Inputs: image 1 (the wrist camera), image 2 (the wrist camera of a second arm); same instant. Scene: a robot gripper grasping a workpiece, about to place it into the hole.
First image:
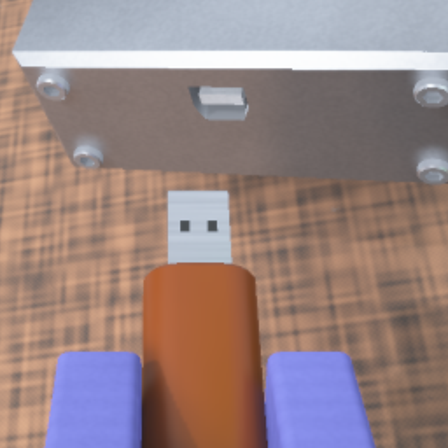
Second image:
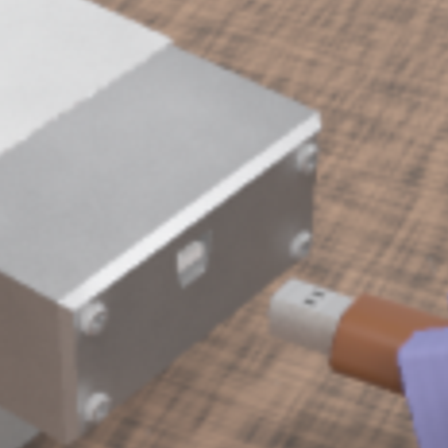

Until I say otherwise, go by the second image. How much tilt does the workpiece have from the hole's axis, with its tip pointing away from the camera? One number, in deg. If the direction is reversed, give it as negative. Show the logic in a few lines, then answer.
If it were straight, the workpiece would be seen about 63° from end-on
It's seen about 73° from end-on
Its rear end leans 73 - 63 = 10° away from the camera, so its tip points toward the camera
Final answer: -10
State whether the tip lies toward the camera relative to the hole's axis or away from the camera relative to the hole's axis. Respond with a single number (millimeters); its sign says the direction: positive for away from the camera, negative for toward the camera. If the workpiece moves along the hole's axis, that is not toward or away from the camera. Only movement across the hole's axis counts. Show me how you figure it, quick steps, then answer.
The second image: tip at x=277, y=307, hole at x=194, y=260
The first image: tip at x=196, y=204, hole at x=220, y=103
Let g be the gap along the axis, d the offset away from the second image's camera, and s the offset downward in the second image
s ≈ 0.6 mm
In the second image it looks 15.2 mm out along the axis: 0.87 g + 0.49 d = 15.2
In the first image it looks 0.0 mm across the axis (right is positive): 0.9 d - 0.43 s = 0.0
Solving: g = 17.3 mm, d = 0.3 mm
Final answer: +0.3
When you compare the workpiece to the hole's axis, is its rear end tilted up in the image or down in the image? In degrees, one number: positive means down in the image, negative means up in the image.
-8
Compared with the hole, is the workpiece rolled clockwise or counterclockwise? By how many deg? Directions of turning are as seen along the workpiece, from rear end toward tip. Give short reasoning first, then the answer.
Across its tip, its midline runs from x=273, y=328 to x=280, y=287
Matched to the hole, that would run from x=276, y=325 to x=278, y=289
So it's rolled about 14° clockwise
Final answer: 14° clockwise
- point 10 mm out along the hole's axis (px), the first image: x=207, y=159
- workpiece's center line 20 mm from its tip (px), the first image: x=200, y=341
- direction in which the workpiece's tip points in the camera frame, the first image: [0.00, -0.79, 0.61]
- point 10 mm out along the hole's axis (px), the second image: x=242, y=285
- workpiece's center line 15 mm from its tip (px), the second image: x=364, y=337
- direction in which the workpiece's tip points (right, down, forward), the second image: [-0.90, -0.34, 0.27]
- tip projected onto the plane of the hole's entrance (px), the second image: x=193, y=264
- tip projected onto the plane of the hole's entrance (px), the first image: x=219, y=106
